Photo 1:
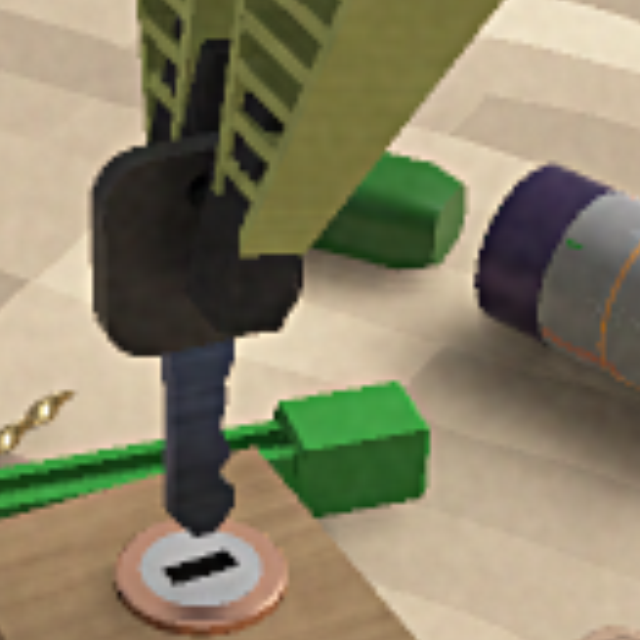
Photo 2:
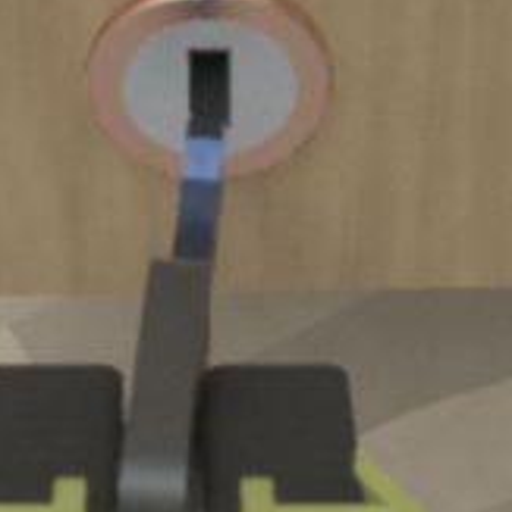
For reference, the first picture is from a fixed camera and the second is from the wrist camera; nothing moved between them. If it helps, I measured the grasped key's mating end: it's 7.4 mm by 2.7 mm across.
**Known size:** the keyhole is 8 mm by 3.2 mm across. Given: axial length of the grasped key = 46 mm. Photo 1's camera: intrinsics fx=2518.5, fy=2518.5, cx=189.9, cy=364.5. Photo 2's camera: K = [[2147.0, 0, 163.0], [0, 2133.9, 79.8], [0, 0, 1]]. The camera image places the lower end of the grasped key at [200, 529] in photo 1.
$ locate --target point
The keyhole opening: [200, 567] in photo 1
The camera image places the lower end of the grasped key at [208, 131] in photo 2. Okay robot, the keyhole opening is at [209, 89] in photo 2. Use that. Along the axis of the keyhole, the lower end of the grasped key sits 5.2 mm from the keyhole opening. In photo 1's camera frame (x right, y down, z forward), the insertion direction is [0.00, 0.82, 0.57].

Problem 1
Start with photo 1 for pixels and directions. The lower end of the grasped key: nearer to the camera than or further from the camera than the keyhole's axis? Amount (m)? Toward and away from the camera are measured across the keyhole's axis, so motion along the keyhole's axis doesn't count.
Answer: Further, 0.0002 m
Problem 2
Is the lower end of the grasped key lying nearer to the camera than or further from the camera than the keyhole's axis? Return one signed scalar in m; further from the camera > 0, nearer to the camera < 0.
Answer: 0.0002
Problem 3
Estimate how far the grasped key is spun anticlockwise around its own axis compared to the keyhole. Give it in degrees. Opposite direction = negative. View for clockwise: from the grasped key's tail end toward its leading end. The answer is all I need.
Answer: -2
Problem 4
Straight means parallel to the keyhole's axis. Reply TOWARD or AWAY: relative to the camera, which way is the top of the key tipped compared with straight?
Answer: AWAY
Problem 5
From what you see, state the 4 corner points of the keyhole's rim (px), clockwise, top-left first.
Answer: [161, 569], [226, 549], [239, 566], [174, 586]
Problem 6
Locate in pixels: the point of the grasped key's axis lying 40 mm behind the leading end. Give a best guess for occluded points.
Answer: [198, 199]
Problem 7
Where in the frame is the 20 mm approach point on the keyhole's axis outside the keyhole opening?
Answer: [201, 420]
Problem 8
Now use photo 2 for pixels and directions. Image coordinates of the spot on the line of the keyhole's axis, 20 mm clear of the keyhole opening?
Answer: [213, 266]
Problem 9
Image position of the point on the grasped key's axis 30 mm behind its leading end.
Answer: [174, 417]
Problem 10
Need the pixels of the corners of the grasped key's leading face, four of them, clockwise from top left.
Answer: [190, 119], [226, 121], [225, 144], [190, 142]
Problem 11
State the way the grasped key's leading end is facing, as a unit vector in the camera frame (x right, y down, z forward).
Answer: [0.09, -0.59, 0.80]
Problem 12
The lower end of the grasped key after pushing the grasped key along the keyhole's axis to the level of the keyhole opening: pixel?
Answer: [207, 88]
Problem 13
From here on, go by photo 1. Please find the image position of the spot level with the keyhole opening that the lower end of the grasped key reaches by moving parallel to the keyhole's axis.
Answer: [200, 566]
